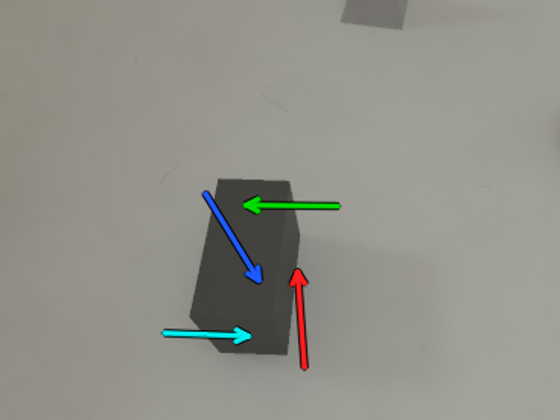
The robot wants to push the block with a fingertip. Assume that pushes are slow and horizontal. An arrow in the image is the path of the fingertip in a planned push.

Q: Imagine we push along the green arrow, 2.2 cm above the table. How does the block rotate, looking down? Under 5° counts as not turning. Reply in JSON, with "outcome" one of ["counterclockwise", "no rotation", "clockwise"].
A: {"outcome": "counterclockwise"}

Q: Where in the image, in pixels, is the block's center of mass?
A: [253, 269]

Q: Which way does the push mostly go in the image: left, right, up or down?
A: left

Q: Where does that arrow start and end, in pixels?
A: From [337, 206] to [245, 205]
